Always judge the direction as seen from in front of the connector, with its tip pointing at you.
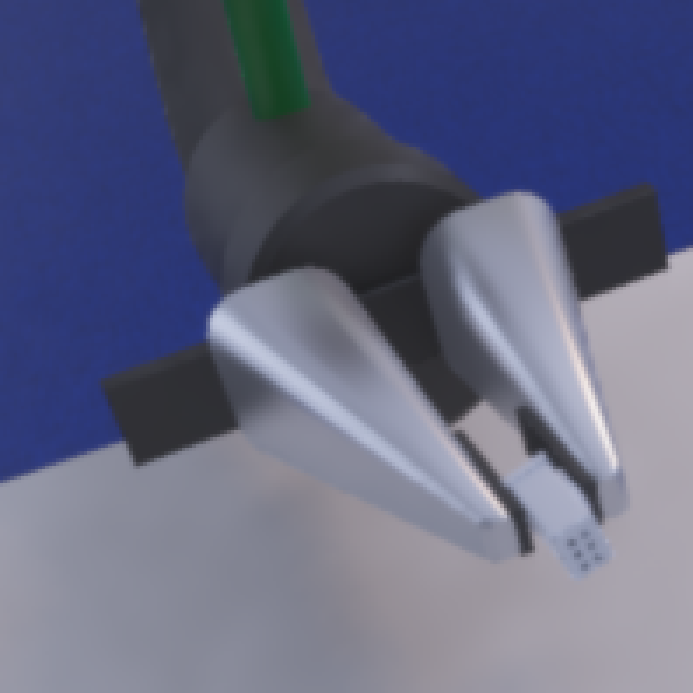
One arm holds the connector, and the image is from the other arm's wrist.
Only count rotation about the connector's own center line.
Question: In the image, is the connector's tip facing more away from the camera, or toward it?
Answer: toward
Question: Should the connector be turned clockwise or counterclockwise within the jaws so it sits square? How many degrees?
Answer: clockwise, 15 degrees
